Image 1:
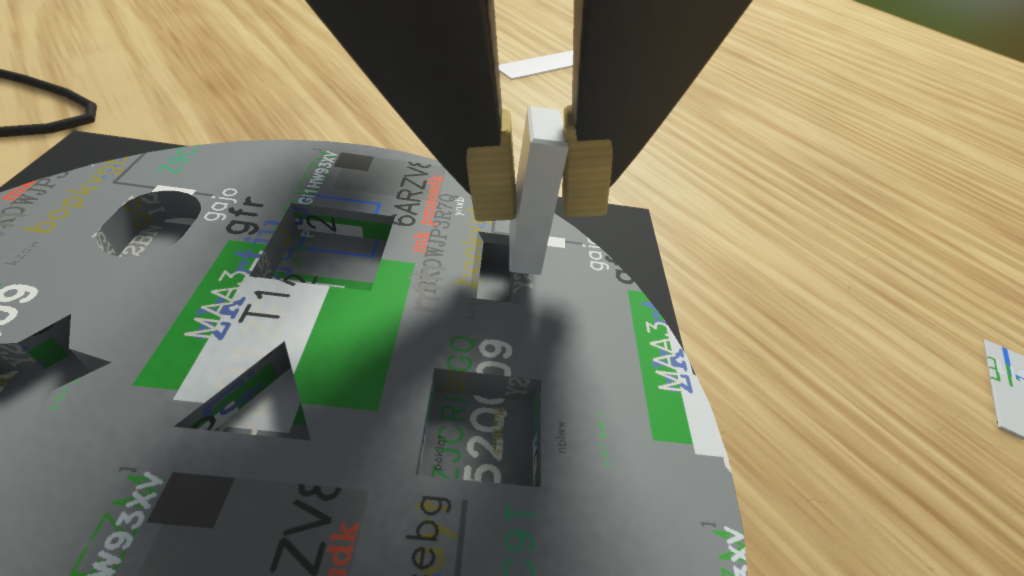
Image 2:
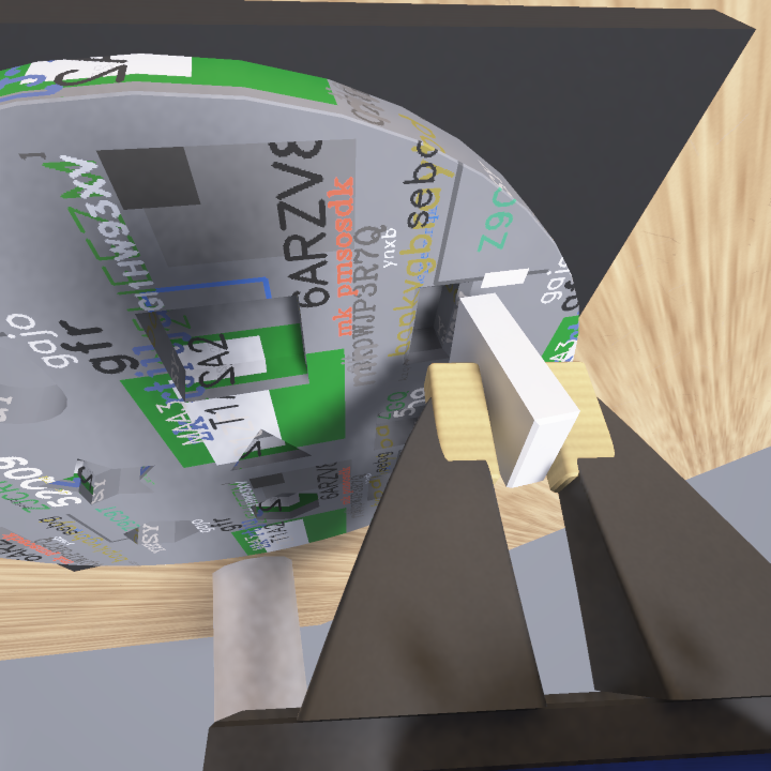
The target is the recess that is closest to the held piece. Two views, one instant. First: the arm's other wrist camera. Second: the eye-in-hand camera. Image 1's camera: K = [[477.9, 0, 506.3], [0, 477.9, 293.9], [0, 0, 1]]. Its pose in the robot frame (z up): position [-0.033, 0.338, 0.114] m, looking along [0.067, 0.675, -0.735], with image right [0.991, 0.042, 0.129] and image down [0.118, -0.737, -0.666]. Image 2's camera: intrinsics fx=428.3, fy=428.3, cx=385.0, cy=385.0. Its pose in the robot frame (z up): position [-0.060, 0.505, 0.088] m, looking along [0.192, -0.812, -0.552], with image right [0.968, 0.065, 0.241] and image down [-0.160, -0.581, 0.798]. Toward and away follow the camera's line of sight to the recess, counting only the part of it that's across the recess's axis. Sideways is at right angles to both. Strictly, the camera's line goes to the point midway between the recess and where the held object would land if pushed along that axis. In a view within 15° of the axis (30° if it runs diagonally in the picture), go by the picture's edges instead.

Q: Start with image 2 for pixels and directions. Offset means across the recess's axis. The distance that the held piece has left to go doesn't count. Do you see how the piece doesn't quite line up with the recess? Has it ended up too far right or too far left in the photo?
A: It's ended up too far right.

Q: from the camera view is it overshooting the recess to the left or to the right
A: to the right

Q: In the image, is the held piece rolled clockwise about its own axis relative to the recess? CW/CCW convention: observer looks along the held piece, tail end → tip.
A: No

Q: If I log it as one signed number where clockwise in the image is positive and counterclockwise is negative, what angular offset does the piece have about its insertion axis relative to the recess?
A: -1.6°

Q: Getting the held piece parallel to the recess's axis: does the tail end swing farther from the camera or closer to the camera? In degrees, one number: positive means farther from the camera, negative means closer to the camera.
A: 7.4

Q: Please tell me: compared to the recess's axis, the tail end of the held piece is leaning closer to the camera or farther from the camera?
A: Closer

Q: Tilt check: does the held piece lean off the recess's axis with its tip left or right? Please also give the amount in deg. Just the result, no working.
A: Left, 3.2 degrees

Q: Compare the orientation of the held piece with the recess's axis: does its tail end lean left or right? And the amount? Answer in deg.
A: Right, 3.2 degrees
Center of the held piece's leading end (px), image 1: (523, 251)
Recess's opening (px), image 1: (497, 265)
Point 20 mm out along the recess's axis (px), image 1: (507, 206)
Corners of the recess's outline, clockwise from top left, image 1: (484, 236), (515, 240), (512, 297), (477, 292)
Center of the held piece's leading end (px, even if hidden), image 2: (468, 331)
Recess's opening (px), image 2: (434, 327)
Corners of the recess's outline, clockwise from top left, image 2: (423, 294), (462, 289), (444, 354), (410, 359)
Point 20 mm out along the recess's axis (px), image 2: (463, 395)
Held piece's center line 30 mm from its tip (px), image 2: (528, 433)
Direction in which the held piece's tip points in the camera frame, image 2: [-0.24, -0.71, 0.66]
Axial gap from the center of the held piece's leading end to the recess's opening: 4.5 mm
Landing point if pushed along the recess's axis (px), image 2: (462, 317)
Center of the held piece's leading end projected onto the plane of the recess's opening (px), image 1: (521, 263)

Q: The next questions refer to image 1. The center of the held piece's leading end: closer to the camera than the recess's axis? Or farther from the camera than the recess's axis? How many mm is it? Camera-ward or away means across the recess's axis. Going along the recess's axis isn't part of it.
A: Farther, 2.4 mm

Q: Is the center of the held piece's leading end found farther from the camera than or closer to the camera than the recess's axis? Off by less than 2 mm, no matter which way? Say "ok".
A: Farther
